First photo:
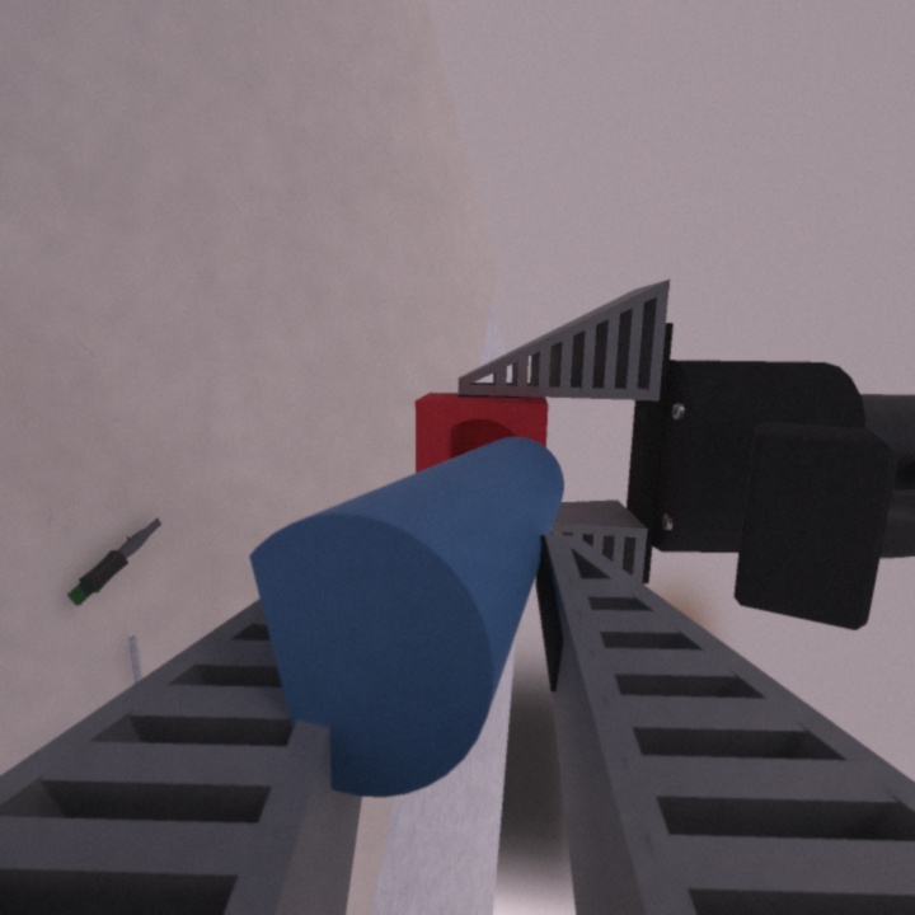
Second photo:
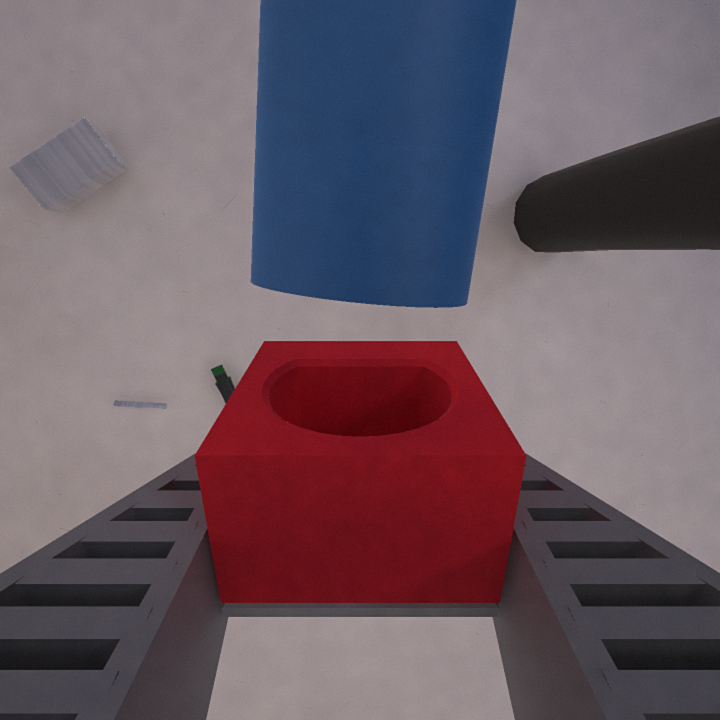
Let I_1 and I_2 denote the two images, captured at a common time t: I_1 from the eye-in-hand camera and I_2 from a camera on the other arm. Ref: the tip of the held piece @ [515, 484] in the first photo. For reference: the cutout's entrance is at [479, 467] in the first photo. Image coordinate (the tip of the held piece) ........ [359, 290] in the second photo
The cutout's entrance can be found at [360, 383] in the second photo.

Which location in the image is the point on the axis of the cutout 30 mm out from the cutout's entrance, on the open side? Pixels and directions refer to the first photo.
[470, 495]

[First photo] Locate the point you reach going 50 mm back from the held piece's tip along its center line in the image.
[473, 528]

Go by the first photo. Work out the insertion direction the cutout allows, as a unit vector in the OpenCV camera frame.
[0.11, -0.20, 0.97]

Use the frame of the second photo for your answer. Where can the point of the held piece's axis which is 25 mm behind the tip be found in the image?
[383, 46]

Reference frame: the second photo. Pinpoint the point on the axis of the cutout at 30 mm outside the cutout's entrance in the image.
[360, 174]

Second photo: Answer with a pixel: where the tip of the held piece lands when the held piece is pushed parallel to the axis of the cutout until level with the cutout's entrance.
[359, 418]

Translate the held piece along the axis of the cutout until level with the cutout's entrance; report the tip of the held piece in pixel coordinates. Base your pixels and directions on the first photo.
[516, 469]

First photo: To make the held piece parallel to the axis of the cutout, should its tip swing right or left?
Left

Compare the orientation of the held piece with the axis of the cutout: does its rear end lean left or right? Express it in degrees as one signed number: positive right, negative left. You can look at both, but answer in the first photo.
-8

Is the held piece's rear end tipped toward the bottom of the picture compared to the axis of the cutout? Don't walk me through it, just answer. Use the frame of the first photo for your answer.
No

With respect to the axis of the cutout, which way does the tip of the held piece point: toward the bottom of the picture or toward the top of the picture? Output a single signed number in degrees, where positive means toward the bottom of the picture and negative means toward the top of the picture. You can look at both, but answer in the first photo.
6

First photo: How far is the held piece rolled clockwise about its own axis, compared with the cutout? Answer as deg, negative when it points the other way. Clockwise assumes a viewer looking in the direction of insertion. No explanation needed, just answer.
-16

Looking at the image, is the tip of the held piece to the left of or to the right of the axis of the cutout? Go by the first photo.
Right

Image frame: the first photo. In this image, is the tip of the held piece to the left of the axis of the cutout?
No

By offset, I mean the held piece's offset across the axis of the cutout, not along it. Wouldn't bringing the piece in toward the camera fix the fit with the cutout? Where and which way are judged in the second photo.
No

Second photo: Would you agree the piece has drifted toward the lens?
Yes
